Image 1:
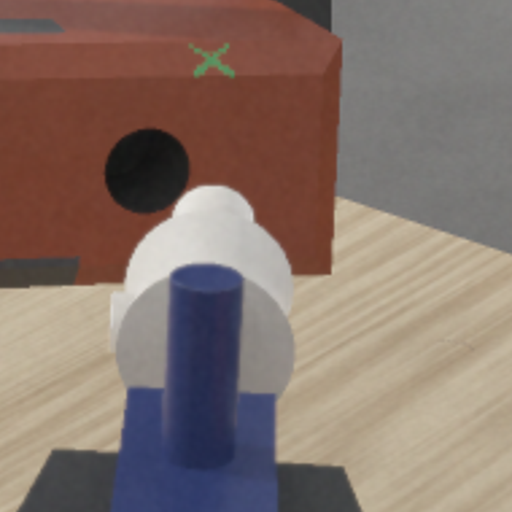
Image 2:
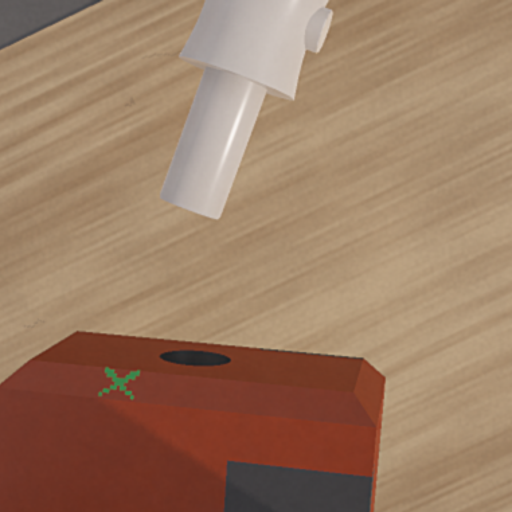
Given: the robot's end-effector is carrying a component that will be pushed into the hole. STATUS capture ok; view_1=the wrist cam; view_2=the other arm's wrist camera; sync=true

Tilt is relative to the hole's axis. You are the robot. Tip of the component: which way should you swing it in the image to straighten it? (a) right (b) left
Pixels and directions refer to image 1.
b

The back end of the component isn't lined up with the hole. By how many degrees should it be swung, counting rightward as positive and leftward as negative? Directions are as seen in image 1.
+16.4°

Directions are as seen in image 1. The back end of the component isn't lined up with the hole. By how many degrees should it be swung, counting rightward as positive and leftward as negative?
+16.4°

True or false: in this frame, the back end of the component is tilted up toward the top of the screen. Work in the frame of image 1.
False

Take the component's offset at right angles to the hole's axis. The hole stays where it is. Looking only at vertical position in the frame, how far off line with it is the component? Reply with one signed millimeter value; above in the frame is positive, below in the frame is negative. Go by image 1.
-0.6 mm

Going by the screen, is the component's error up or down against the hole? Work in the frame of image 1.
The error is down on the screen.

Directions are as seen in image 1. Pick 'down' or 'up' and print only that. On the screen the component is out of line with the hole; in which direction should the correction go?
up

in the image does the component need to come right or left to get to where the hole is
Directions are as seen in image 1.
left

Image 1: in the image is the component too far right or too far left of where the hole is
too far right

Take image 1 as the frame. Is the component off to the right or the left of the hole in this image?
The right
